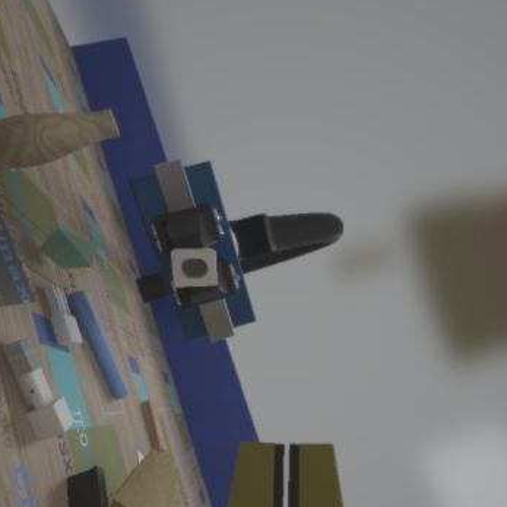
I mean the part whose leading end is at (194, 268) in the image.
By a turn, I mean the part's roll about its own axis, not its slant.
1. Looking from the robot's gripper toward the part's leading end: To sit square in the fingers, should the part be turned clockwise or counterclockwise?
Clockwise
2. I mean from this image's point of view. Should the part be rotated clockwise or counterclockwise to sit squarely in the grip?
Counterclockwise
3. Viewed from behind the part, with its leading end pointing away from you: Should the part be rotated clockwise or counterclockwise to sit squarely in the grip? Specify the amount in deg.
14 deg clockwise
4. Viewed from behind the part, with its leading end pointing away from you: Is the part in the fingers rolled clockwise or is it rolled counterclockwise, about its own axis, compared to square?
Counterclockwise
